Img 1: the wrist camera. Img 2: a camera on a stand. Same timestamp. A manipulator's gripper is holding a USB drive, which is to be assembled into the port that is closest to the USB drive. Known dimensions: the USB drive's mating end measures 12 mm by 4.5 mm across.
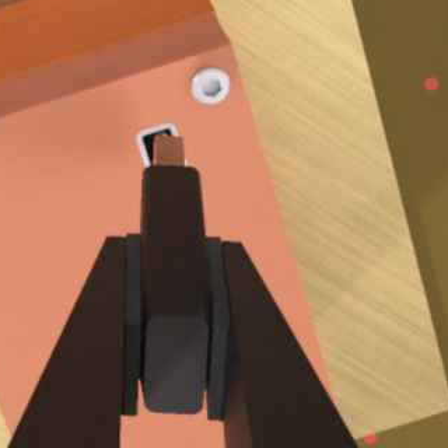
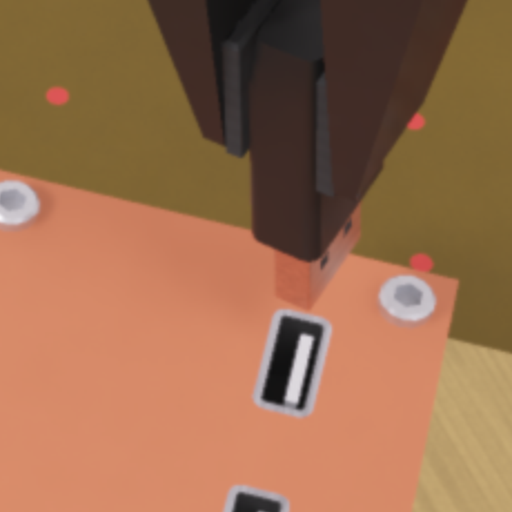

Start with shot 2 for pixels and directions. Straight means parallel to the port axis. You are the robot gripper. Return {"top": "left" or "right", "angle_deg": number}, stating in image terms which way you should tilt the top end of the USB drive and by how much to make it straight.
{"top": "right", "angle_deg": 8.2}
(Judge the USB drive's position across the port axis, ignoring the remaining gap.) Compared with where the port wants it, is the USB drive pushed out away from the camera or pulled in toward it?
Pushed out
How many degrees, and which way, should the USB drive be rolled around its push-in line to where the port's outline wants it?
18.0° counterclockwise.
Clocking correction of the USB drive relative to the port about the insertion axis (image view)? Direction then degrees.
CCW 18.0 deg
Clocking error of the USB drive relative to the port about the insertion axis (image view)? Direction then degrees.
CW 18.0 deg
